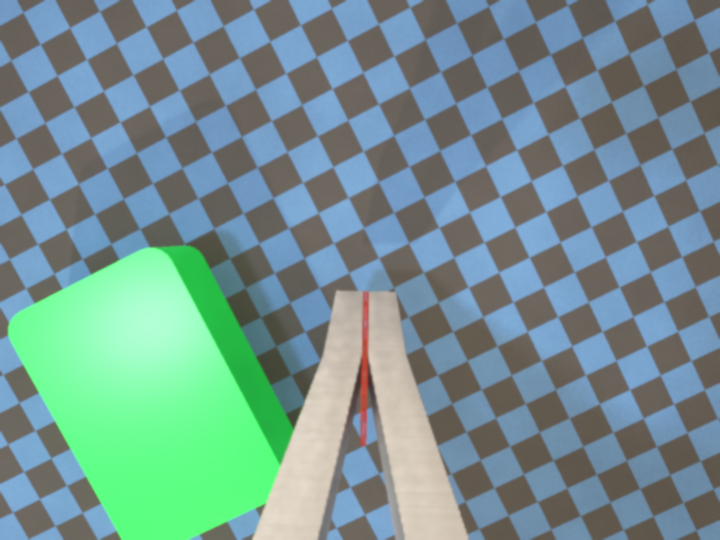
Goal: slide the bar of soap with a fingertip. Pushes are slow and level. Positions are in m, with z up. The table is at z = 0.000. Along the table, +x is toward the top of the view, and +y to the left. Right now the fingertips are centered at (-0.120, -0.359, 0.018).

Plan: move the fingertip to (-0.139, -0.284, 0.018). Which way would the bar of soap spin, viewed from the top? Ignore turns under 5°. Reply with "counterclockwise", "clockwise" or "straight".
counterclockwise

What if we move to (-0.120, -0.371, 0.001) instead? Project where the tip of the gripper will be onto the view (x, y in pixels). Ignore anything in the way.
(399, 298)
